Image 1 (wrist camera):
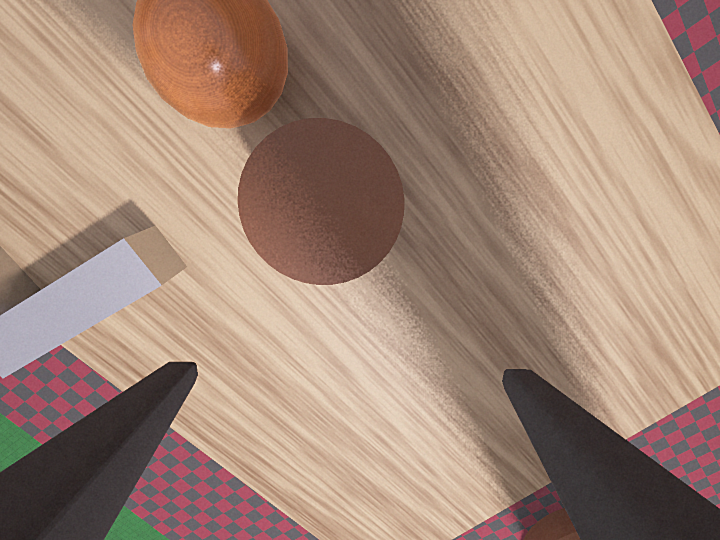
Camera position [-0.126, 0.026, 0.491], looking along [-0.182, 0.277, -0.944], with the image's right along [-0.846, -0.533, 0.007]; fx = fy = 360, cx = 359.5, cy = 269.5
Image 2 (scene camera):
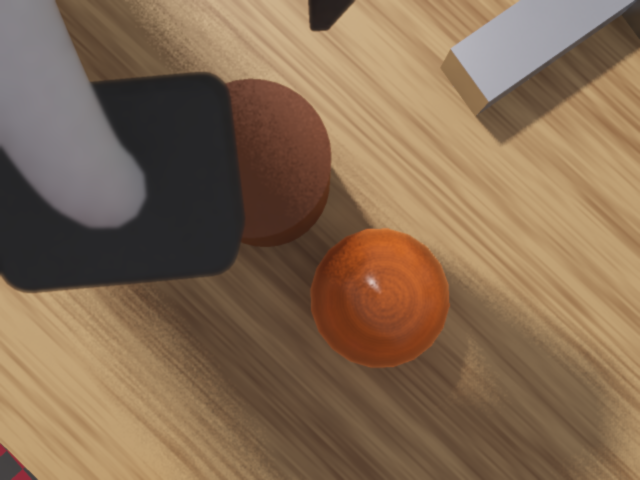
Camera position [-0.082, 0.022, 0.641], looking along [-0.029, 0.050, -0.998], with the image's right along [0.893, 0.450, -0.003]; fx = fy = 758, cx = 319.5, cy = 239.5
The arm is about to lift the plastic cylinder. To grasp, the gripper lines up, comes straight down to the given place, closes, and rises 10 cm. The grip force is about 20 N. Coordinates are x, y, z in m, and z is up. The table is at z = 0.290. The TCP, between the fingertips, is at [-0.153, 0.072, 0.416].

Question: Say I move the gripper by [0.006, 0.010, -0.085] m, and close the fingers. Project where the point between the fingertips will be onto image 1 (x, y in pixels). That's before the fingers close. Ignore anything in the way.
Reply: [332, 273]

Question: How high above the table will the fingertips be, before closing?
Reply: 0.041 m

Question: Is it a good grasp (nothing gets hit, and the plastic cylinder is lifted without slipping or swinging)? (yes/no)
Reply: no
